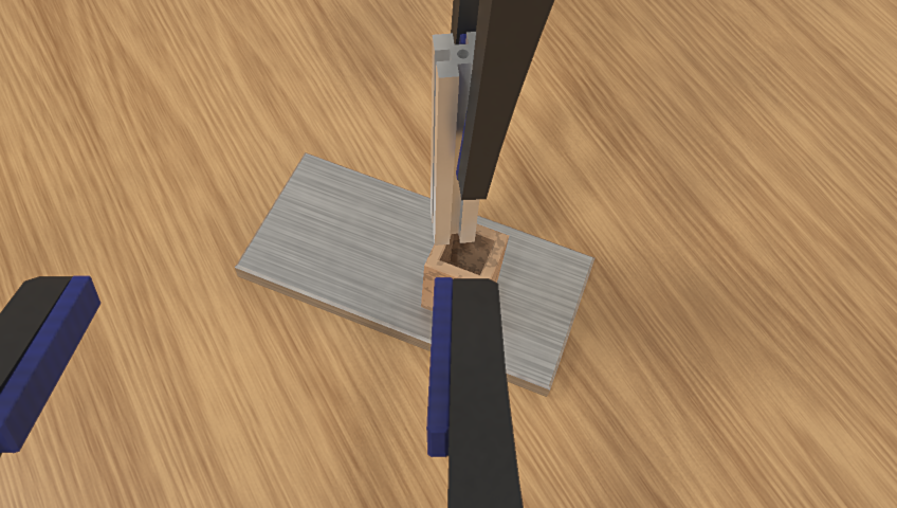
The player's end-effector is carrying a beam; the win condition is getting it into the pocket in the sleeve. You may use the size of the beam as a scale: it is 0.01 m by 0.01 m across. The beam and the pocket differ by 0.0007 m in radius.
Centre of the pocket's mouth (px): (467, 249)
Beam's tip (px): (452, 226)
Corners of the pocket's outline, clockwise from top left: (455, 225), (495, 239), (480, 274), (439, 259)
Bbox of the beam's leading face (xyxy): [430, 207, 474, 245]
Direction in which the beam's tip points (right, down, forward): [-0.03, 0.45, 0.89]
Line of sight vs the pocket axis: 30°
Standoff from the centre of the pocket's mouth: 11.2 mm
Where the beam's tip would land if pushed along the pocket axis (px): (449, 248)

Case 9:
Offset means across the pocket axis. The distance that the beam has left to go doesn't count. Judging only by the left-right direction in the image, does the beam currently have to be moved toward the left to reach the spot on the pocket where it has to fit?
No

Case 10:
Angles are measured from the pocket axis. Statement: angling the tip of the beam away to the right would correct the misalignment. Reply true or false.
false

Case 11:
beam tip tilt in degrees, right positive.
2

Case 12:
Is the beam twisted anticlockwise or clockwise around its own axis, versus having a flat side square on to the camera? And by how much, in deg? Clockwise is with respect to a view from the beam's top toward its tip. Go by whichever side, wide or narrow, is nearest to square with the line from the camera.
Anticlockwise, 10°

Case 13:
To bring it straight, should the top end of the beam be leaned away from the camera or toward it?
Lean it 3 degrees away from the camera.

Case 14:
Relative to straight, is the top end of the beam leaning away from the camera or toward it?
It leans 3 degrees toward the camera.

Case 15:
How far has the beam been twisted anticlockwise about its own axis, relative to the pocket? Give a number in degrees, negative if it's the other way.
+28

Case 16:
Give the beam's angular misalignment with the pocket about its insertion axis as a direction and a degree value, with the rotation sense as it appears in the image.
anticlockwise 28 deg
